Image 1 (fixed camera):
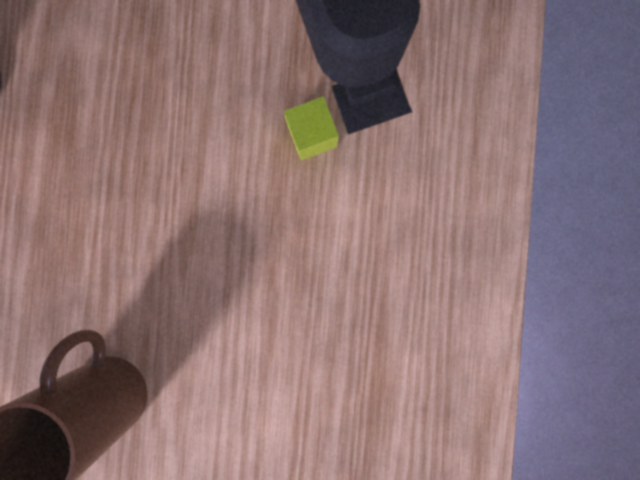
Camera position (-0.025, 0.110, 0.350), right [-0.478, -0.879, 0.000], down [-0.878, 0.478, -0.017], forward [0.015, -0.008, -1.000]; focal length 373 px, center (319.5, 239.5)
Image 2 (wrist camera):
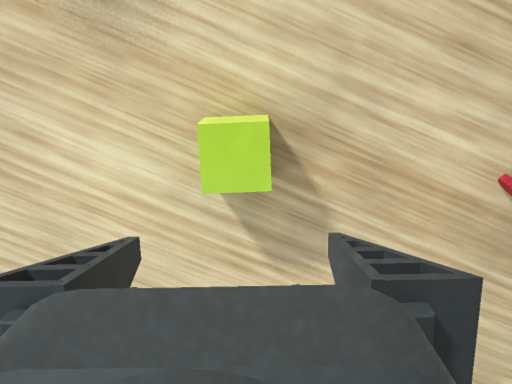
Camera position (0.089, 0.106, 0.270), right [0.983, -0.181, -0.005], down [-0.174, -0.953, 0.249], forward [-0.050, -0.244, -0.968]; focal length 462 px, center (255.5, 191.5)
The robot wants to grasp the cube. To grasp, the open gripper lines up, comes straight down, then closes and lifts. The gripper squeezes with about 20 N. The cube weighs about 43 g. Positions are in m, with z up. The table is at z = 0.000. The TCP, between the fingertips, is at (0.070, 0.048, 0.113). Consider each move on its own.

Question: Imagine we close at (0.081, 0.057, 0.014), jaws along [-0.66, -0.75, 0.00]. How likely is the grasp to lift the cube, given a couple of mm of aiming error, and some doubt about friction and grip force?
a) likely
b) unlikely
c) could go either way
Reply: c

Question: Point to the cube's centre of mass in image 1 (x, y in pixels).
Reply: (311, 130)

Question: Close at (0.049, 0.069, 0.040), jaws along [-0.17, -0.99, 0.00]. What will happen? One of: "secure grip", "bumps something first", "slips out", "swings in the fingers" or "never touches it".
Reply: never touches it

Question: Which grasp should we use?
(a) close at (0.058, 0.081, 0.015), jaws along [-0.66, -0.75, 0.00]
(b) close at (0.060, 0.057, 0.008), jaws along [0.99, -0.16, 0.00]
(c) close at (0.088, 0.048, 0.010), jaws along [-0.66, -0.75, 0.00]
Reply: (b)

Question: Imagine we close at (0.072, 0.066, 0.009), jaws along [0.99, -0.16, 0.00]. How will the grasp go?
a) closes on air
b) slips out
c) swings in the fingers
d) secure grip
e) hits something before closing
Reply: d

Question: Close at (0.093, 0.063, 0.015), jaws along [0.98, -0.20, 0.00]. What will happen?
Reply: A finger hits the cube on the way in.

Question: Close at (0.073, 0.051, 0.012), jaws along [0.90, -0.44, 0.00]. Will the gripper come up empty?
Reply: No.
